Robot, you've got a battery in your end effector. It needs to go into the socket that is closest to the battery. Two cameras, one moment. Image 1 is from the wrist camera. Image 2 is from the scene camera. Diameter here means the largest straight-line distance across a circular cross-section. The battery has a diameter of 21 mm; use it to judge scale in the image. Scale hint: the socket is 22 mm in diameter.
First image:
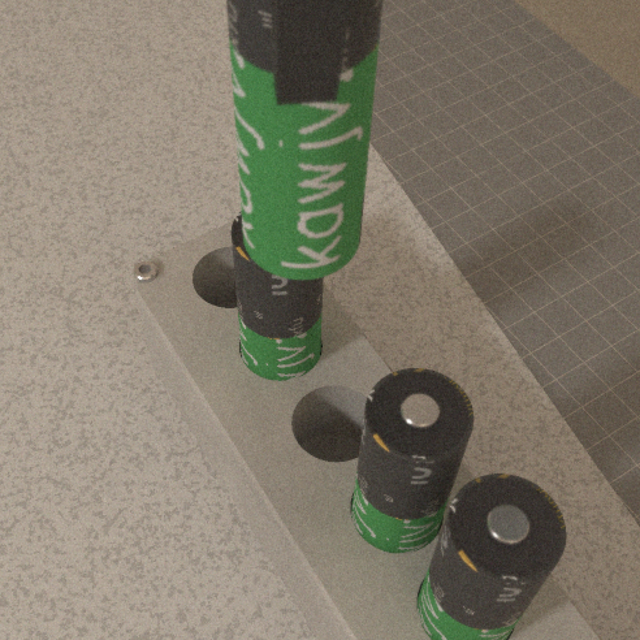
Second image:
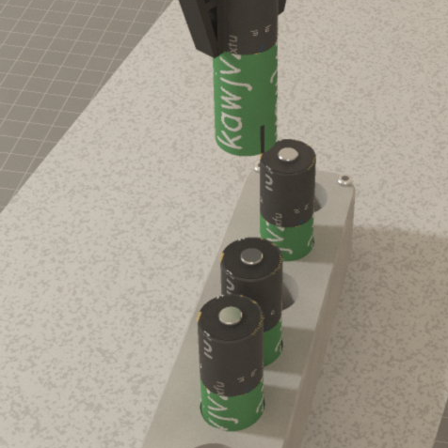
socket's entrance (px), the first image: (335, 422)
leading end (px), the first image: (301, 235)
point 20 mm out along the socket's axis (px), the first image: (338, 379)
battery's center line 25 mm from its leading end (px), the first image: (303, 127)
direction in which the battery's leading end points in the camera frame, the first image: [0.00, 0.55, 0.84]
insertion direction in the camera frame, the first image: [0.00, 0.55, 0.84]
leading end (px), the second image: (246, 137)
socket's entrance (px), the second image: (270, 291)
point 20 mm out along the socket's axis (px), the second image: (270, 254)
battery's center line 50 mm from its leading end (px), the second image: (244, 17)
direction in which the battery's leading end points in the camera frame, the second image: [-0.10, 0.78, 0.62]
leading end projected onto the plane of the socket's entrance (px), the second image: (247, 283)
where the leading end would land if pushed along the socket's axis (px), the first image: (299, 433)
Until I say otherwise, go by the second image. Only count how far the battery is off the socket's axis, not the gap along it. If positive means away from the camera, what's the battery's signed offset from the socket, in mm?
+4.2 mm
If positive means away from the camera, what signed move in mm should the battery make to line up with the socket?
-4.2 mm
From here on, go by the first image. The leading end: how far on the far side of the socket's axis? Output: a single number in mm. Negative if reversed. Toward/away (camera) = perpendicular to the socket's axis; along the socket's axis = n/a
-3.4
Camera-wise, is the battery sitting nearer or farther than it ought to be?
nearer
